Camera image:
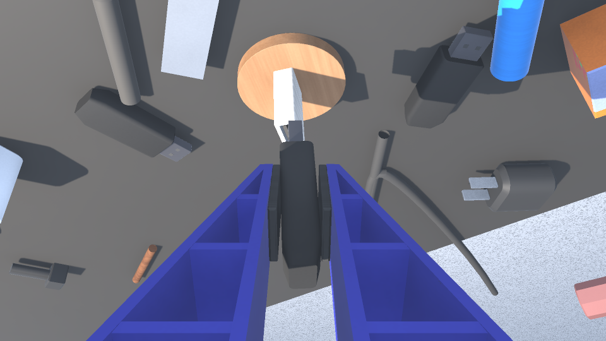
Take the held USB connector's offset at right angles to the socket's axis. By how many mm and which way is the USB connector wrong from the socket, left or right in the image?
2 mm right

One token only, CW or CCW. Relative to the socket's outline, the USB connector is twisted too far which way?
CW

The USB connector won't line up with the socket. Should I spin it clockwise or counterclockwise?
Spin it 14° counterclockwise.

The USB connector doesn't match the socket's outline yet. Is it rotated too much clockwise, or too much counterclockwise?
It's rotated too much clockwise.

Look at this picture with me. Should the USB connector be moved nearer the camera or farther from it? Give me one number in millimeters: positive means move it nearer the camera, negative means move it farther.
-19 mm

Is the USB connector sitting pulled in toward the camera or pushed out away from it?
Pulled in toward the camera, 19 mm.

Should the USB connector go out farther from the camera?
Yes

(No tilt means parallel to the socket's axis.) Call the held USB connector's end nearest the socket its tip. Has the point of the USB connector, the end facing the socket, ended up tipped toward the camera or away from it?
Away from it

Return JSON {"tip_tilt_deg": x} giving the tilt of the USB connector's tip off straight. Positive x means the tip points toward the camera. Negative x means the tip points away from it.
{"tip_tilt_deg": -5}
